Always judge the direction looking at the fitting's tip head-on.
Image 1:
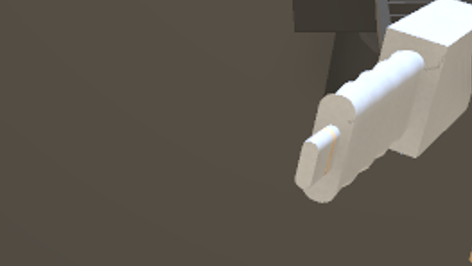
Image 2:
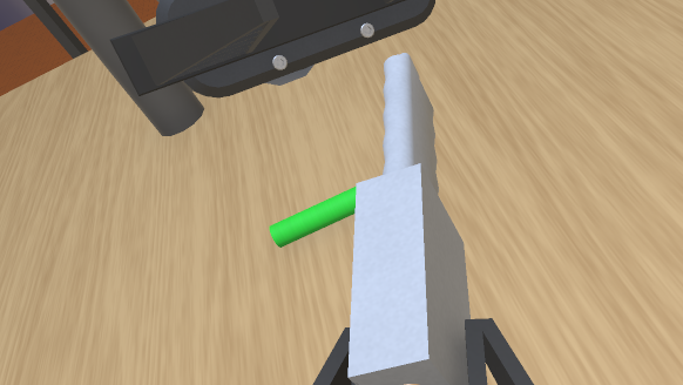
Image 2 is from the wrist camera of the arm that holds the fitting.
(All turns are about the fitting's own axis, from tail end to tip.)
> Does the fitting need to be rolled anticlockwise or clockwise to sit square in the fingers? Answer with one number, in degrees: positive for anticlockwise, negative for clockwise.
+17
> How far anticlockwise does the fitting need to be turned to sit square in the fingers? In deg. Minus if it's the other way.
+17
